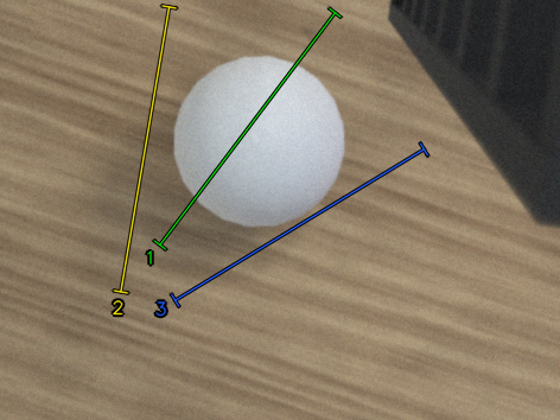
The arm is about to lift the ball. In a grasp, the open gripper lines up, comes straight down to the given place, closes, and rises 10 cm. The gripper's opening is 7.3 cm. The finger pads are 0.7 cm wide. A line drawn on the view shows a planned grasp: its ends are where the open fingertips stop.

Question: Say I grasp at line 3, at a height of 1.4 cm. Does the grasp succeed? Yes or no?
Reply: No
